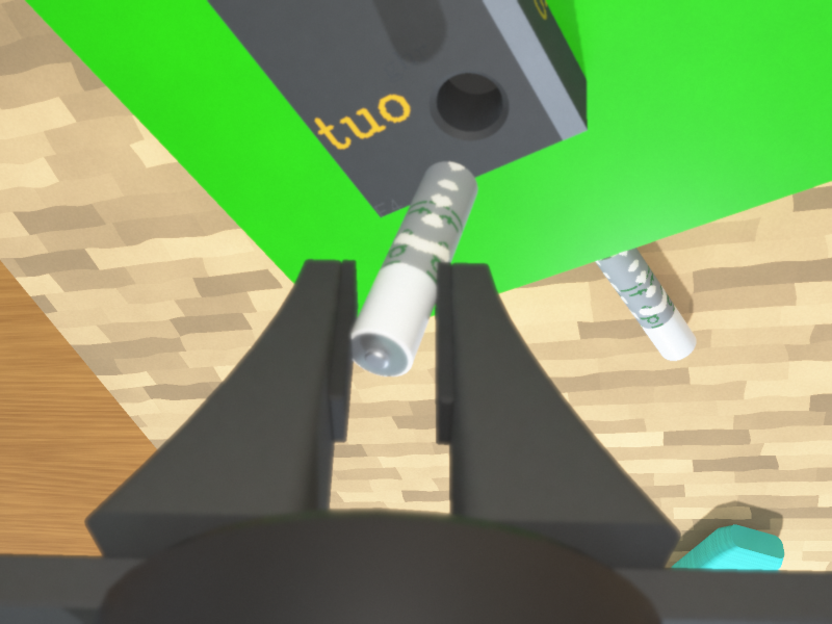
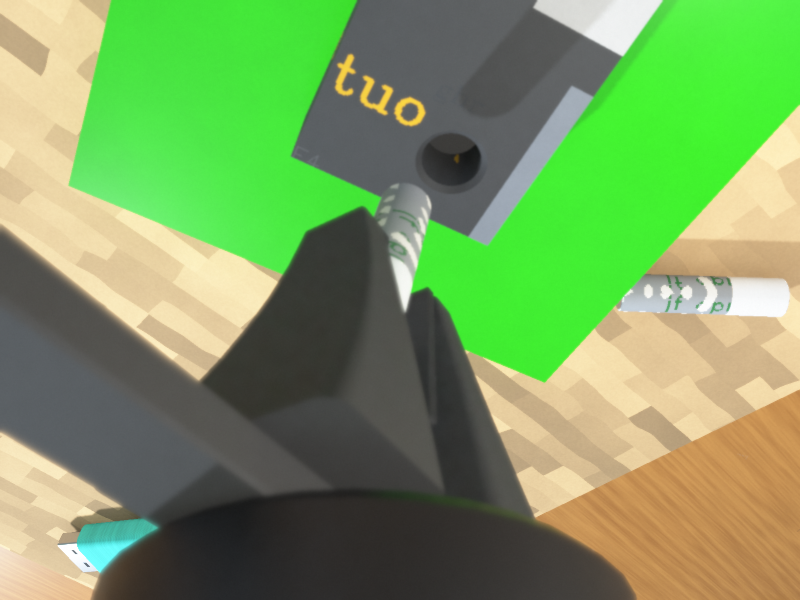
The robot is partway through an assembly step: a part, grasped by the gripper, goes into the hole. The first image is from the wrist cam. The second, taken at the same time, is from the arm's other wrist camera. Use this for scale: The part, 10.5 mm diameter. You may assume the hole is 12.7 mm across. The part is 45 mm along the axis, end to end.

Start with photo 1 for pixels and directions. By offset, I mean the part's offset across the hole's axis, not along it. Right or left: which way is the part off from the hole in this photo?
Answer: It's off to the left.
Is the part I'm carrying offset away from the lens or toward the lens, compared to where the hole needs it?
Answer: It's offset away from the lens.
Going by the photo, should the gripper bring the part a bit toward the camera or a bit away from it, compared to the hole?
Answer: A bit toward the camera, 9.3 mm.
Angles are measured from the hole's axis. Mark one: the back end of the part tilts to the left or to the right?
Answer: left
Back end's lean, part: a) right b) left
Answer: b
